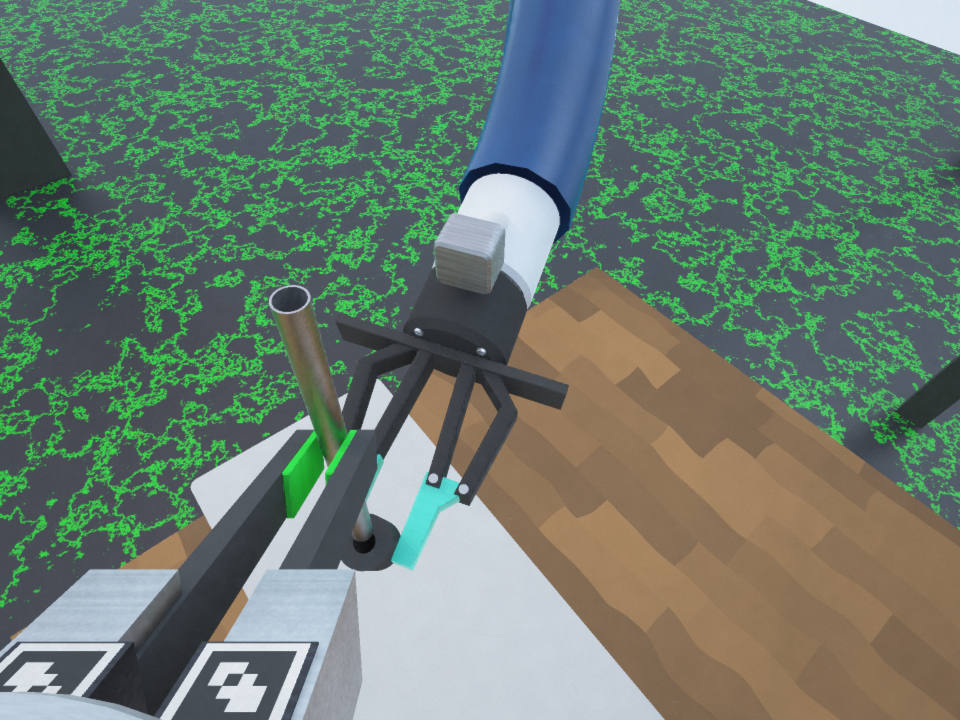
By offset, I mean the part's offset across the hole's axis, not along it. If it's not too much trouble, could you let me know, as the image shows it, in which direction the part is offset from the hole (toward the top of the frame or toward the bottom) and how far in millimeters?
Toward the top of the frame, 4 mm
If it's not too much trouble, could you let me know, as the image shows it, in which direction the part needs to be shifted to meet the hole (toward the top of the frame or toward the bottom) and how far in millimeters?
Toward the bottom of the frame, 4 mm
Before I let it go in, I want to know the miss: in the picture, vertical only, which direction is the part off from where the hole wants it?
Up
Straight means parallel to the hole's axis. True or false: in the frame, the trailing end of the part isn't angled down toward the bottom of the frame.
True
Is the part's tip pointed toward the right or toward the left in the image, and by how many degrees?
Toward the left, 3°
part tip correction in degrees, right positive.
3
